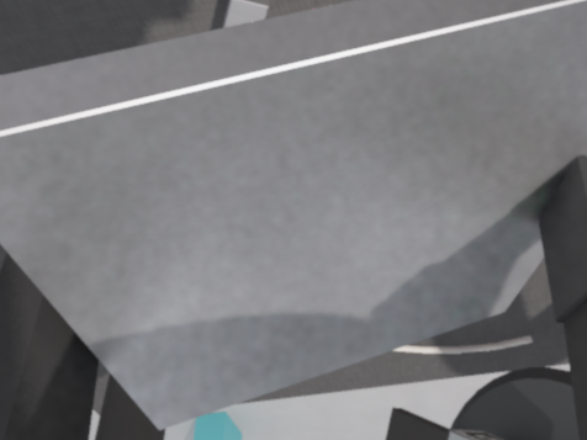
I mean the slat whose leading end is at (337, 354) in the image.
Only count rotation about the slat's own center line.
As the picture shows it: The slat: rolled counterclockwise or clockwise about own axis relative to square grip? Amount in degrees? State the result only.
counterclockwise, 18°
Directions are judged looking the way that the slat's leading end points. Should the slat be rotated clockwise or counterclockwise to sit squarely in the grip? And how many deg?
clockwise, 18°
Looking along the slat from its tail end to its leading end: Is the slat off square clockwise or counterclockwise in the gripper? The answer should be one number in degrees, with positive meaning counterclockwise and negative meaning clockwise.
18
